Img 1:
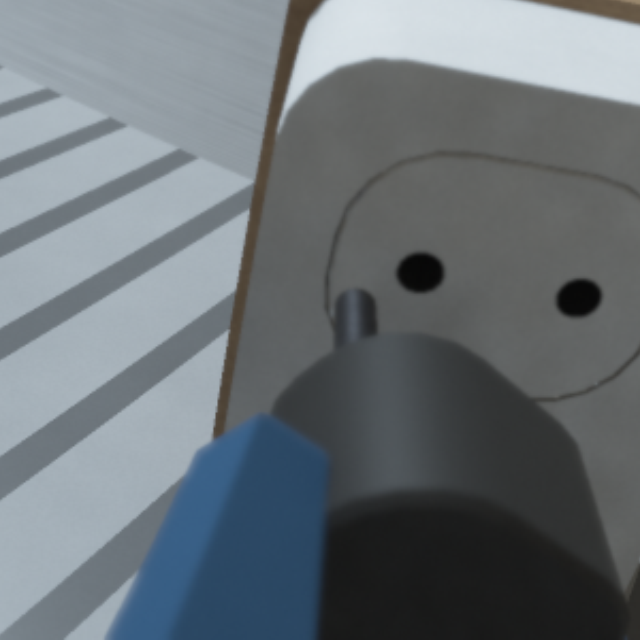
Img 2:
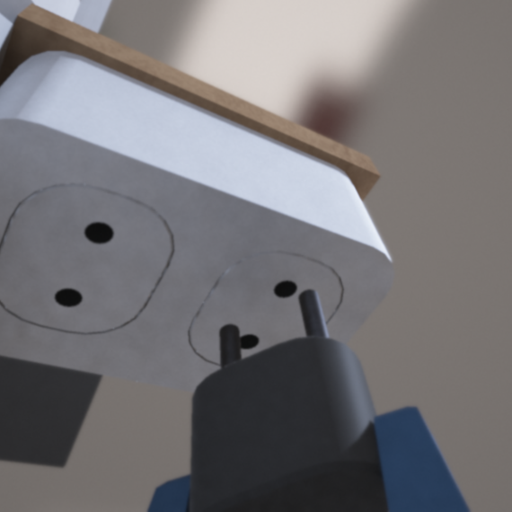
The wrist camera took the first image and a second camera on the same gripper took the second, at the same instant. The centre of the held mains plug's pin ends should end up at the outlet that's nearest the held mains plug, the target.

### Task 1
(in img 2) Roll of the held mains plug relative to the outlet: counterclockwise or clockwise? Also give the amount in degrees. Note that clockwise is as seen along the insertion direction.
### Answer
Clockwise, 35 degrees
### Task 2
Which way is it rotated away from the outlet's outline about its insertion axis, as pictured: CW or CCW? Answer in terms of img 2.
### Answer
CW
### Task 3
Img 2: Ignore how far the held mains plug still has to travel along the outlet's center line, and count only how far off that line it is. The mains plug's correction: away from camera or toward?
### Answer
Away from the camera.
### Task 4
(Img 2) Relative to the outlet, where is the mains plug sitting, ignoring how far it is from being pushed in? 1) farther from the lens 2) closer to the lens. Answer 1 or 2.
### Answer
2
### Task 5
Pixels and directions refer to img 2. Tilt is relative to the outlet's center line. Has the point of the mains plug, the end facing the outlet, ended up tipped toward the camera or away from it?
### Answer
Toward the camera
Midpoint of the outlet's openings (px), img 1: [501, 286]
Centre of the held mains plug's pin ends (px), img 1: [415, 354]
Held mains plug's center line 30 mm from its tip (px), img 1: [438, 548]
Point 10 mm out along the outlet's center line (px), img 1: [510, 333]
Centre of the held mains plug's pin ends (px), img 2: [268, 312]
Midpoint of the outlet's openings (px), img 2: [266, 316]
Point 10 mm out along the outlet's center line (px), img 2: [271, 350]
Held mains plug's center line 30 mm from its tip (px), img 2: [288, 455]
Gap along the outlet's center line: 8.4 mm
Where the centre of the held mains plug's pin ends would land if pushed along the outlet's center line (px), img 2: [263, 284]
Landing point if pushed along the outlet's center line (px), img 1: [414, 313]
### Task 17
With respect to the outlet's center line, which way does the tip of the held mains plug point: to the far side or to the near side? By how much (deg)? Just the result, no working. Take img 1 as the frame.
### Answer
Near side, 1 degree
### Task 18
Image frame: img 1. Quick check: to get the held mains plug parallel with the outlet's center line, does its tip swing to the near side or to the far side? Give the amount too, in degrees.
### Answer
Far side, 1 degree
